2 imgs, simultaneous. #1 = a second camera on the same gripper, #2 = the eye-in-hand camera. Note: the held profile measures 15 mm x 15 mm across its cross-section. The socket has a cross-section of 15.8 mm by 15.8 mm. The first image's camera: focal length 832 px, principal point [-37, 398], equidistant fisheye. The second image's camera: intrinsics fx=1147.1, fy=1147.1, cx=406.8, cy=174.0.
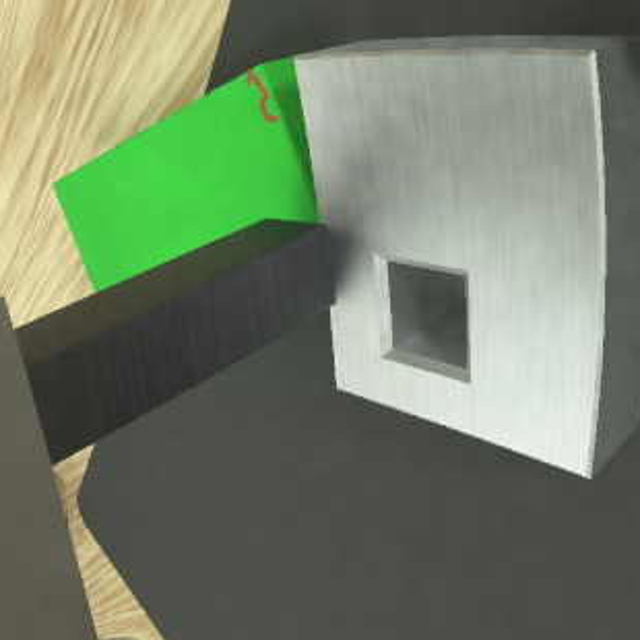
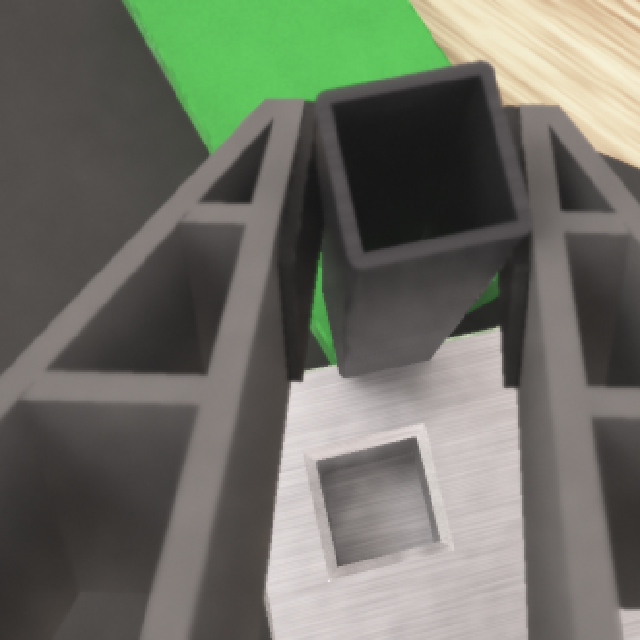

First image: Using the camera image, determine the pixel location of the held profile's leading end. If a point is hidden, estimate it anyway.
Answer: [299, 261]
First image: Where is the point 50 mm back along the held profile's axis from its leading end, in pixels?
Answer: [93, 364]
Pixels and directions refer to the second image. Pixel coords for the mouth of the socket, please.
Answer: [377, 499]
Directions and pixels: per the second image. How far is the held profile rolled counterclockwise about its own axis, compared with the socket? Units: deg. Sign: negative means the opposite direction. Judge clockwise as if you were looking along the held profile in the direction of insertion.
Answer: 0
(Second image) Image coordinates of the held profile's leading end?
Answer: [377, 322]
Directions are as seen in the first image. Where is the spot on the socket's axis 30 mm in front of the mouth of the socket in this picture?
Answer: [302, 388]
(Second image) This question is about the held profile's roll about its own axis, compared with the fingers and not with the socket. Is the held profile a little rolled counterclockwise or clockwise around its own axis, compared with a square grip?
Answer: Counterclockwise
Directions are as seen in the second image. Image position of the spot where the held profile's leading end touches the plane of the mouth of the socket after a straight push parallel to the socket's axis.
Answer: [377, 323]
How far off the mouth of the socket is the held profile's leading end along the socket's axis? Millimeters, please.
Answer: 1.0 mm
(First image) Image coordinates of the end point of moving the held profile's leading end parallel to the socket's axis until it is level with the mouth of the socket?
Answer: [303, 259]
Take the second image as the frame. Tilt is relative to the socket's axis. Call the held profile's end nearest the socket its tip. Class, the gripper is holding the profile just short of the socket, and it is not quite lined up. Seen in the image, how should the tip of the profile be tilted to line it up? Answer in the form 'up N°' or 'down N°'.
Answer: down 6°
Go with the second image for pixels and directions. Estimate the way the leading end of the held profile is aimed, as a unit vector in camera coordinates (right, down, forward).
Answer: [-0.06, 0.26, 0.96]
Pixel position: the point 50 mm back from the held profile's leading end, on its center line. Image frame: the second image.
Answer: [395, 261]
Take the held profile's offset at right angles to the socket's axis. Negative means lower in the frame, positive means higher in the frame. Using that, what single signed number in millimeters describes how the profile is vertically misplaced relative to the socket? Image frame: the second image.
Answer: +26.8 mm
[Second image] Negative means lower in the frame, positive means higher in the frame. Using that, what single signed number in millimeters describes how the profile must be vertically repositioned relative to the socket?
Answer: -26.8 mm
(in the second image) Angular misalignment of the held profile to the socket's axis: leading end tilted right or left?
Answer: Left
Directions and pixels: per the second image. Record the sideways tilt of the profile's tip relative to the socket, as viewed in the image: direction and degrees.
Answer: Left, 2°
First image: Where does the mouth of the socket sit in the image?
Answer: [422, 317]
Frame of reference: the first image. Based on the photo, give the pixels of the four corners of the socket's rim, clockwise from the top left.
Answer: [381, 263], [460, 279], [462, 373], [387, 351]
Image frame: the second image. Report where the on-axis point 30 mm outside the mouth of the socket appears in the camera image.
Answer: [377, 477]
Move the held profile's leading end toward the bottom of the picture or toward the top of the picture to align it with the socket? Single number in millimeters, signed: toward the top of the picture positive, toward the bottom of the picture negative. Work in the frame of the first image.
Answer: -18.0
